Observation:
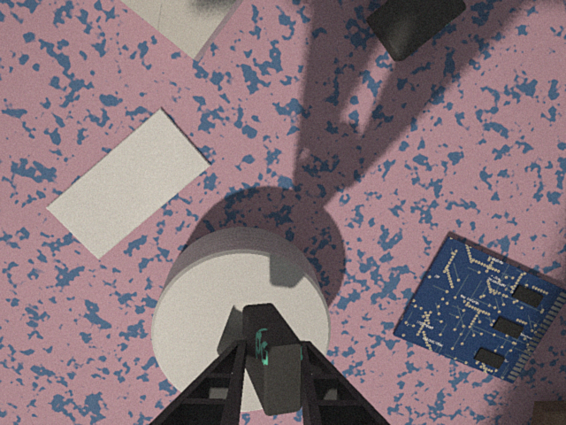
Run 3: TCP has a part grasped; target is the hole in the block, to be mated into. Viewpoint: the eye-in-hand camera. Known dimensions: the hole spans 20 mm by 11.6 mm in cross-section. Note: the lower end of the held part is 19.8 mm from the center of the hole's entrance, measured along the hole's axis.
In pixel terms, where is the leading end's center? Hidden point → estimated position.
(258, 333)

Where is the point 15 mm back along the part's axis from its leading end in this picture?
(272, 358)

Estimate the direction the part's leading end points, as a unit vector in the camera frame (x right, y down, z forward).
[-0.27, -0.15, 0.95]

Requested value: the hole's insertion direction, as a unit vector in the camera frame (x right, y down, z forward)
[-0.07, -0.25, 0.97]

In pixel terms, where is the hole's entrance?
(242, 332)

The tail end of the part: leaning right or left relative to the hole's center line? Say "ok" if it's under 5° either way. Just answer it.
right

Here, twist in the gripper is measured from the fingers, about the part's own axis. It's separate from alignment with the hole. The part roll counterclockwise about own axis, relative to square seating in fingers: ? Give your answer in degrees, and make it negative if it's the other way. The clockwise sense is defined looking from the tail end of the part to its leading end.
0.6

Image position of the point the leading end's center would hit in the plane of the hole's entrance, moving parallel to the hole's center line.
(255, 301)

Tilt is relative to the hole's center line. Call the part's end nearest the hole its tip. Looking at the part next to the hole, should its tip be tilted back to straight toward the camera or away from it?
Its tip should be tilted back toward the camera.

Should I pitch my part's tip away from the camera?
No.

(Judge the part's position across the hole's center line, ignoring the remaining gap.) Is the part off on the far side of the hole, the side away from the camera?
No

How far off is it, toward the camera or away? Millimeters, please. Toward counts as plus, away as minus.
+11 mm

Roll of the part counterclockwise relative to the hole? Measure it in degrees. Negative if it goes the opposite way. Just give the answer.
19.2

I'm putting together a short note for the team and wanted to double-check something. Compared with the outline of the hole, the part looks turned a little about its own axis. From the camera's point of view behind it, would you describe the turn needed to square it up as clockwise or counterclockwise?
Clockwise
